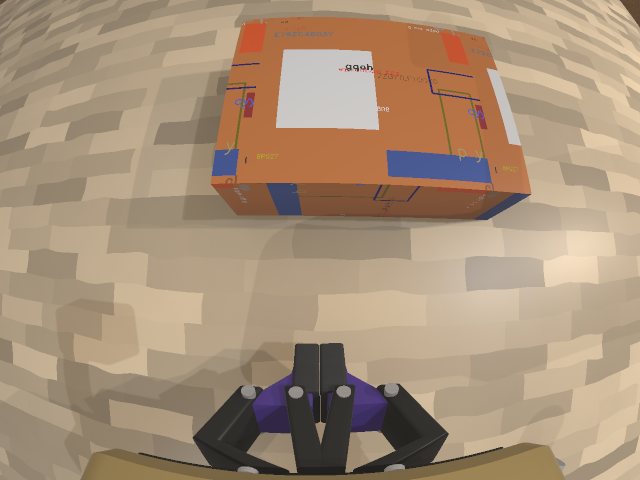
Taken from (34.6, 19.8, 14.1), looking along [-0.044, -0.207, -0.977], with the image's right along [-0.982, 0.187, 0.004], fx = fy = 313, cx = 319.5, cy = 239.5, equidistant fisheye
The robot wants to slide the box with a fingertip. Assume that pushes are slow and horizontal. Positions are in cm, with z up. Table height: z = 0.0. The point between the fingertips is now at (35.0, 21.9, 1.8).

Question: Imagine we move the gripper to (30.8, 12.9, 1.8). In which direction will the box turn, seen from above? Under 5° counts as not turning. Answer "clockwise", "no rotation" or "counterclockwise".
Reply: no rotation
